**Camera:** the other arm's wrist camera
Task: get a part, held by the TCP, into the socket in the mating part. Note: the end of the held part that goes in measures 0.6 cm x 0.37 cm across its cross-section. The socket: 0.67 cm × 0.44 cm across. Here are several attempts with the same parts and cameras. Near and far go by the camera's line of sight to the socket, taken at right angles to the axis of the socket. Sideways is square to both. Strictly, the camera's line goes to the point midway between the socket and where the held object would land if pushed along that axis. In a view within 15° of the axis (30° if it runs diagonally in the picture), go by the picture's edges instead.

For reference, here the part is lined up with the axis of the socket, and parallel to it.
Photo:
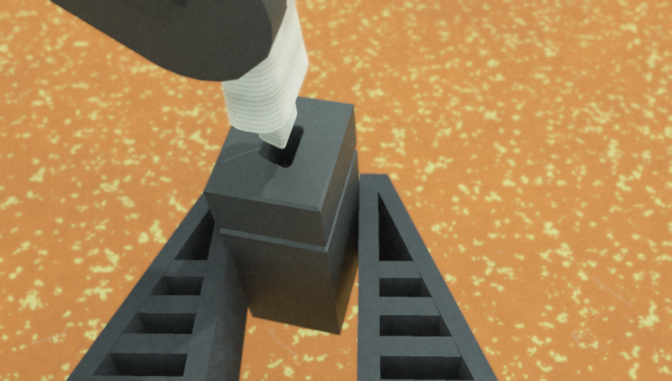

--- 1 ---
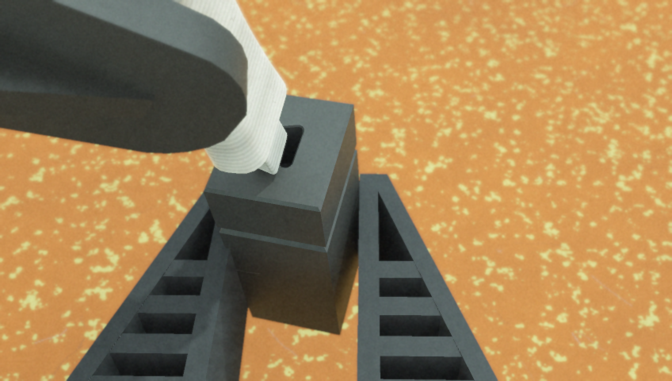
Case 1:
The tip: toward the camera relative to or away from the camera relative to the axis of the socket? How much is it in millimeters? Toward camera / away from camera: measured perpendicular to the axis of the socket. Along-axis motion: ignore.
Toward, 2 mm
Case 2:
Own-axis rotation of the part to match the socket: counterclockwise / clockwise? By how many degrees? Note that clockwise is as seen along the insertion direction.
0°
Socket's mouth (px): (280, 144)
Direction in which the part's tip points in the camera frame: [0.23, 0.44, 0.87]

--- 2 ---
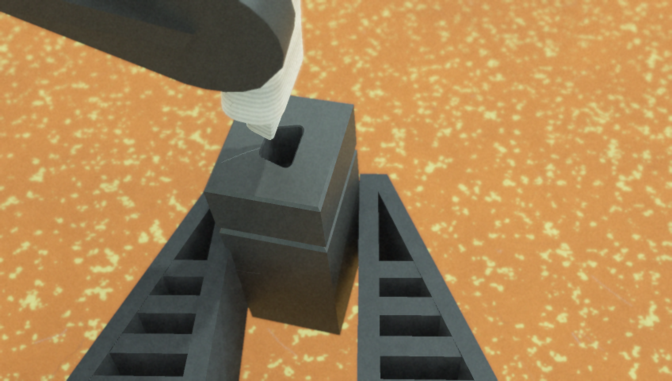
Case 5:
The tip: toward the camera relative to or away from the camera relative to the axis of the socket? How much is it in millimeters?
Away, 1 mm
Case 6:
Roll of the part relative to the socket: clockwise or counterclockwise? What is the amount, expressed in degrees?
Counterclockwise, 1°
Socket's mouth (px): (280, 144)
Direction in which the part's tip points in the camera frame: [-0.05, 0.54, 0.84]

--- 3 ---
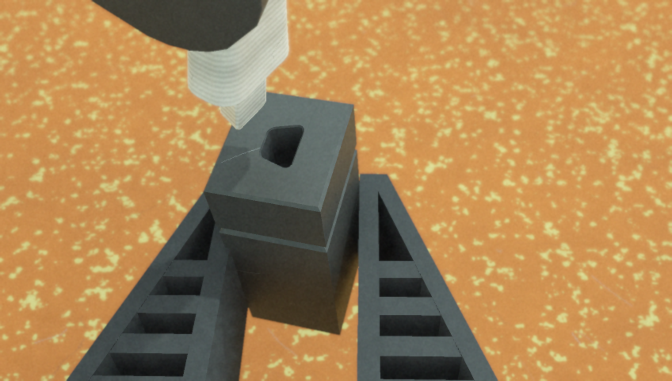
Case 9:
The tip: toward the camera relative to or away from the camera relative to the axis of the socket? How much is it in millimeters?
Away, 2 mm
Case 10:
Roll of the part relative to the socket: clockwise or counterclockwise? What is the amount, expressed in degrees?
Clockwise, 18°
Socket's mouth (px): (280, 144)
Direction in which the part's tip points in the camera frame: [-0.08, 0.59, 0.80]

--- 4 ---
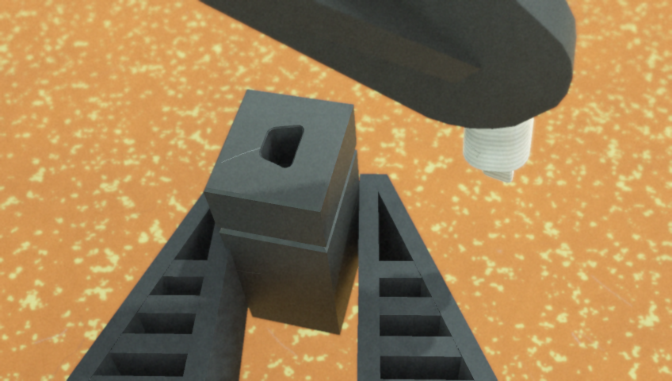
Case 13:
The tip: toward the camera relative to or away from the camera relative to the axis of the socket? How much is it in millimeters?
Toward, 4 mm
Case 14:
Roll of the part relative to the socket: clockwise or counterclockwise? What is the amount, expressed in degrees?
0°
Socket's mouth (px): (280, 144)
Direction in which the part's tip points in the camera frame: [0.17, 0.56, 0.81]

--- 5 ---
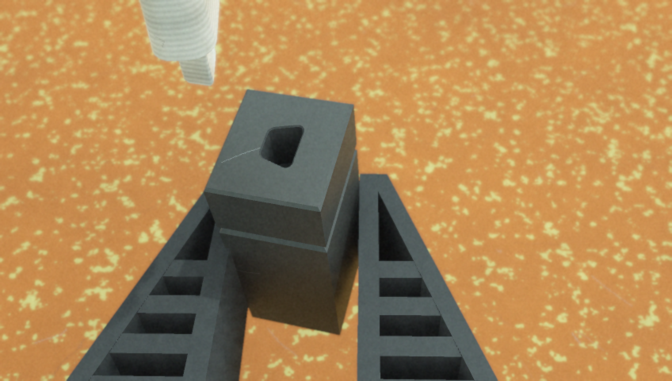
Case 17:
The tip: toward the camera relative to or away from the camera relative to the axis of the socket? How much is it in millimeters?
Away, 7 mm
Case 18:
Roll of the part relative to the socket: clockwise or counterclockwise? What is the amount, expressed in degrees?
Counterclockwise, 18°
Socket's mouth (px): (280, 144)
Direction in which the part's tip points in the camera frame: [0.05, 0.61, 0.79]

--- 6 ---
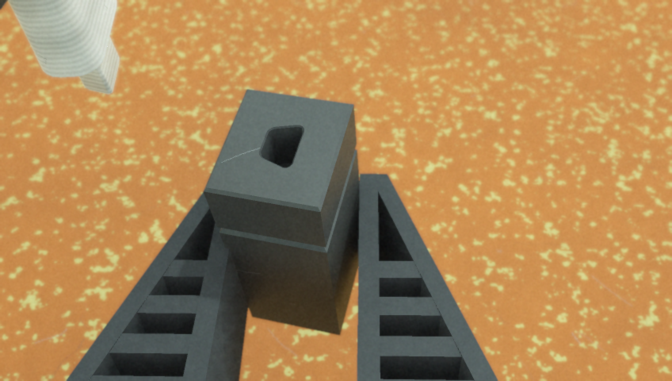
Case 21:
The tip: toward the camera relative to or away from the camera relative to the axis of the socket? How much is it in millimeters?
Away, 11 mm
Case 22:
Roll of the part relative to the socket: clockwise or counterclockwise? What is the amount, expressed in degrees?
Counterclockwise, 14°
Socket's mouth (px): (280, 144)
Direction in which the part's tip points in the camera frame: [0.07, 0.54, 0.84]

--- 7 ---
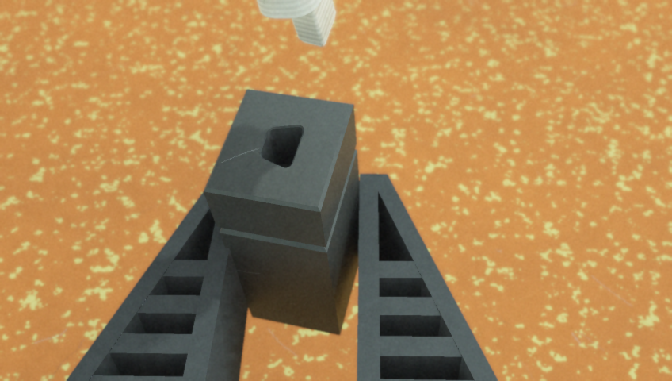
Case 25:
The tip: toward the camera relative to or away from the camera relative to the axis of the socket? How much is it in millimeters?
Away, 7 mm
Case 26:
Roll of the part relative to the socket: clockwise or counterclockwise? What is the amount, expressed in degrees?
0°
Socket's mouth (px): (280, 144)
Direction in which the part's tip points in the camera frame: [0.23, 0.59, 0.77]
